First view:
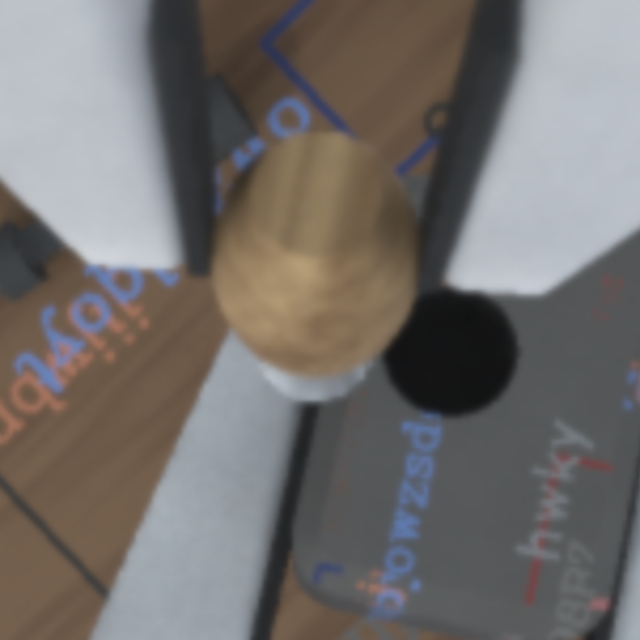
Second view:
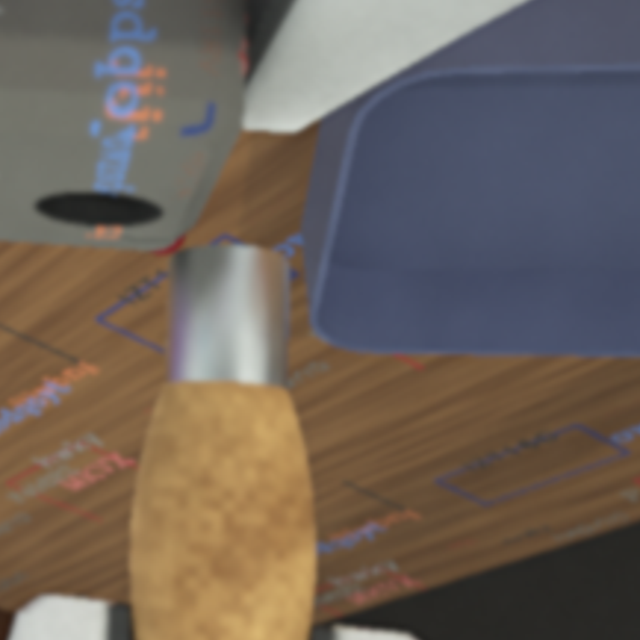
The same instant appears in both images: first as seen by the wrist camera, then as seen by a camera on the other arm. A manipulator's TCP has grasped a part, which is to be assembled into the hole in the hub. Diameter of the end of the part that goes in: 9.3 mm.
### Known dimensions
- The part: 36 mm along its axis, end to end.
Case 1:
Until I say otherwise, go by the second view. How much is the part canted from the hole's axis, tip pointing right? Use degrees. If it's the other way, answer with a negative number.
-1
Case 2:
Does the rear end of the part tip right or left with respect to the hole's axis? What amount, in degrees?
right, 1°
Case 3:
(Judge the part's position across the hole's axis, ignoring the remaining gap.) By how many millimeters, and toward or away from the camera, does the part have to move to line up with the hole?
1.7 mm away from the camera.
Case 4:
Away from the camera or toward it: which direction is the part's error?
Toward the camera.
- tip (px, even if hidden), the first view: (315, 344)
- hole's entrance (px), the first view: (449, 351)
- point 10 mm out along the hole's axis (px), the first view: (461, 319)
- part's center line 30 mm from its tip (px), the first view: (315, 228)
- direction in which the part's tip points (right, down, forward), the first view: [0.11, 0.16, 0.98]
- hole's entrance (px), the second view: (98, 210)
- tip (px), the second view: (228, 258)
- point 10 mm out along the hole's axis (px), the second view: (90, 329)
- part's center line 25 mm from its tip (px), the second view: (220, 585)
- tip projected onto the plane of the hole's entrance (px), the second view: (230, 209)
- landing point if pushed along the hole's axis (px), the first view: (314, 356)
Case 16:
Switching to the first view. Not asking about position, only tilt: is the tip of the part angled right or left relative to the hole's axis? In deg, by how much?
right, 1°
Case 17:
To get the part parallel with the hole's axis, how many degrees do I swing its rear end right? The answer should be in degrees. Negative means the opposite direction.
1
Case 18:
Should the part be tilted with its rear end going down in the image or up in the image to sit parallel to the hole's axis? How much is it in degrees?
0°
